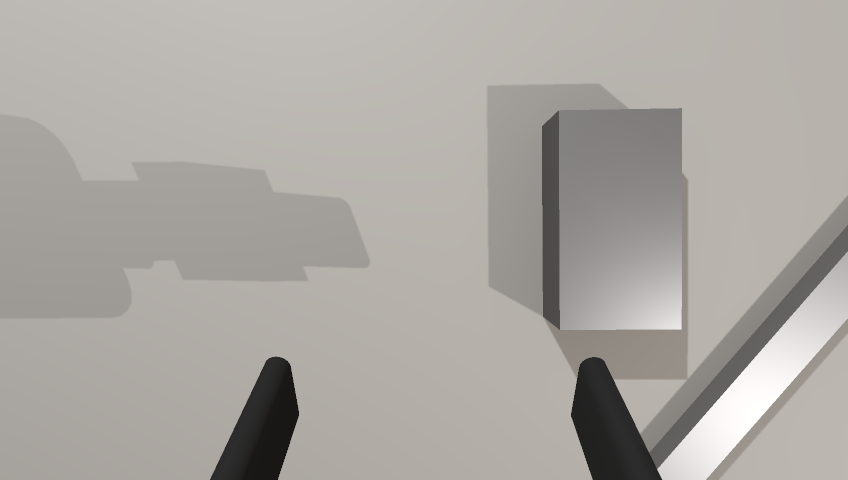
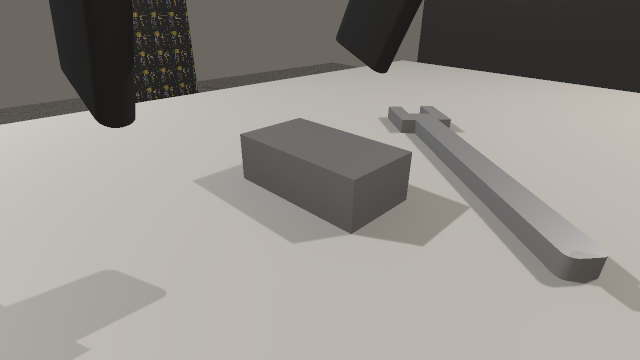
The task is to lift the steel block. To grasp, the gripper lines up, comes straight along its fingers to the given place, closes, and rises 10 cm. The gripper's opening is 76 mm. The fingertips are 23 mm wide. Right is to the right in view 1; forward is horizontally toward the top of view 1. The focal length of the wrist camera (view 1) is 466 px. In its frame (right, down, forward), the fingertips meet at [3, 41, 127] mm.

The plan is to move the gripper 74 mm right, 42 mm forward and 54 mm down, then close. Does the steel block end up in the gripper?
Yes.

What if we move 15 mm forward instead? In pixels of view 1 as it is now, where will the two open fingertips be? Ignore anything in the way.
[295, 335] and [574, 335]

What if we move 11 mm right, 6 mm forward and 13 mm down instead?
[343, 353] and [597, 353]

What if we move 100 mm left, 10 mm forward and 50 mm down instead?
[75, 318] and [271, 317]

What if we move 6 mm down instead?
[301, 382] and [568, 382]

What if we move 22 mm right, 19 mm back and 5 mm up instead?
[374, 466] and [665, 467]

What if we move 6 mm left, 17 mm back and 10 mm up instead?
[261, 470] and [562, 472]

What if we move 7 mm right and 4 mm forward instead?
[320, 374] and [599, 375]
